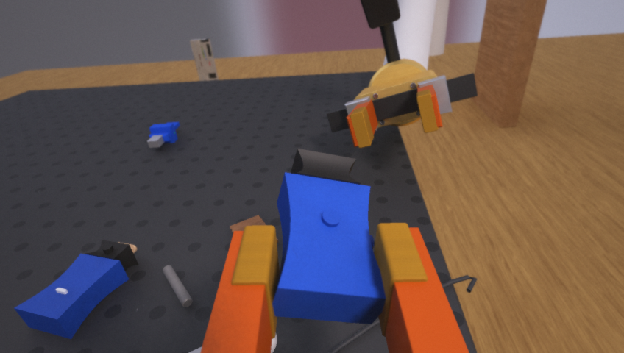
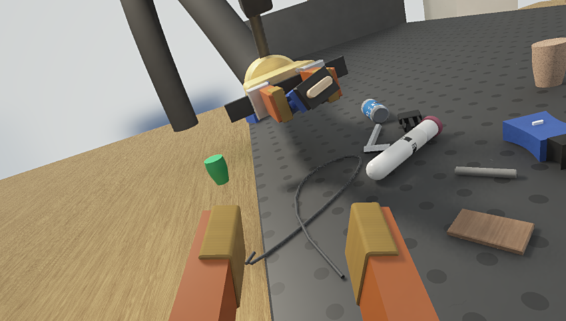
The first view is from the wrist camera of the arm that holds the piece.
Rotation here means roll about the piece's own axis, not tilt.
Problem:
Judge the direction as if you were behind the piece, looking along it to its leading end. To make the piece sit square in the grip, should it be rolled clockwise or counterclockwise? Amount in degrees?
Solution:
15 deg counterclockwise
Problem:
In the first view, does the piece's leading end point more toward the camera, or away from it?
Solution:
away
